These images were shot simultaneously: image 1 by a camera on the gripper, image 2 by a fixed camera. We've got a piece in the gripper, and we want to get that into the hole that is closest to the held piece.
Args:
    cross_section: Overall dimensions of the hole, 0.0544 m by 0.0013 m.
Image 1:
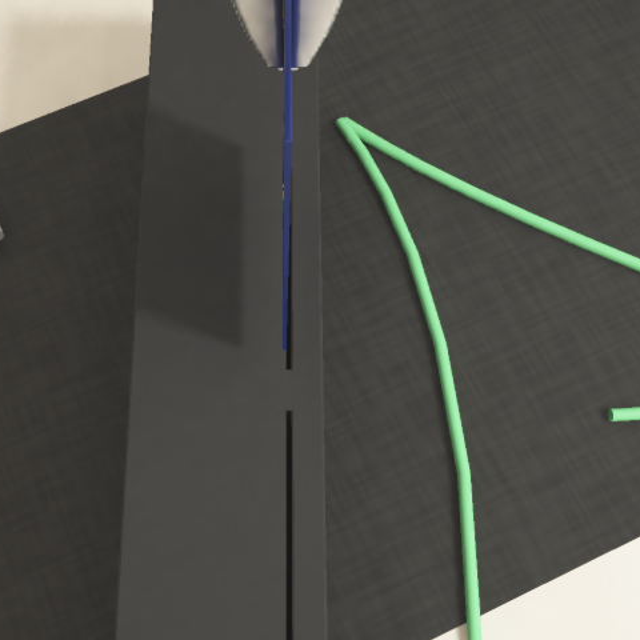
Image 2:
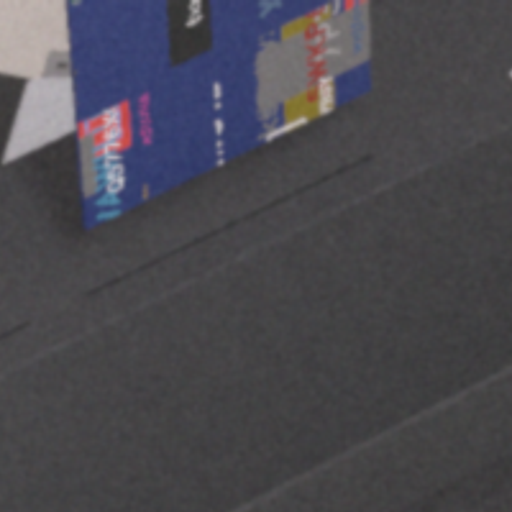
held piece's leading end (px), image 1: [284, 242]
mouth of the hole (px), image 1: [288, 264]
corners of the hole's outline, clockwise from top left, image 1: [285, 172], [290, 172], [291, 364], [285, 364]
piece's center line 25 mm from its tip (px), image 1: [284, 190]
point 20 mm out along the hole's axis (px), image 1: [288, 228]
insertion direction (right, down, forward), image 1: [0.02, 0.30, 0.95]
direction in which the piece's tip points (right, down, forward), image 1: [0.01, 0.29, 0.96]
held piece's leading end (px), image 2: [229, 158]
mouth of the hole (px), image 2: [229, 223]
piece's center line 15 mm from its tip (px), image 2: [224, 72]
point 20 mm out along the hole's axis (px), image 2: [224, 108]
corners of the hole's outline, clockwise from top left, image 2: [88, 288], [361, 155], [367, 159], [93, 292]
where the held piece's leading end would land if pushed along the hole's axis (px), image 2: [232, 217]
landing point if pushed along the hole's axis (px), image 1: [284, 260]

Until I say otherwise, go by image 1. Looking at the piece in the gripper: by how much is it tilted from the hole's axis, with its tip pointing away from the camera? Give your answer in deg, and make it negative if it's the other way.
+1

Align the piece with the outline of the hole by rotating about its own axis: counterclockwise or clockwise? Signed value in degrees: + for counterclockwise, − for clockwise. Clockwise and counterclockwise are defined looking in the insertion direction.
0

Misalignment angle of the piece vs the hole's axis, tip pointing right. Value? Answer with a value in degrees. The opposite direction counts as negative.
-1

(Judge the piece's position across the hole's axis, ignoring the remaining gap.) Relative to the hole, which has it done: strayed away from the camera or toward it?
away

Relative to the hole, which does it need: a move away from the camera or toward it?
toward

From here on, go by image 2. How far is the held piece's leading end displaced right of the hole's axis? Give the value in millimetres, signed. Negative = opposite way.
0
